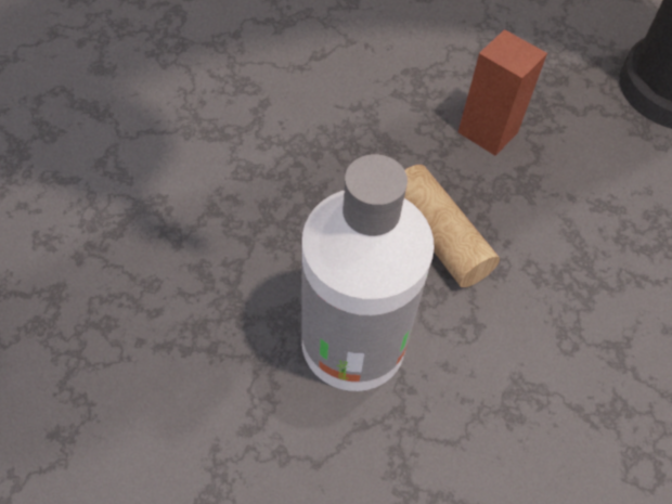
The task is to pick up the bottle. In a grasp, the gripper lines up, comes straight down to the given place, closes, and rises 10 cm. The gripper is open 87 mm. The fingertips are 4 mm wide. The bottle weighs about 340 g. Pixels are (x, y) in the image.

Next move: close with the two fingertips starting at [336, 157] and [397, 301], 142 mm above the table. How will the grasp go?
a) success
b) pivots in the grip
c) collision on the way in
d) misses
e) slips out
a
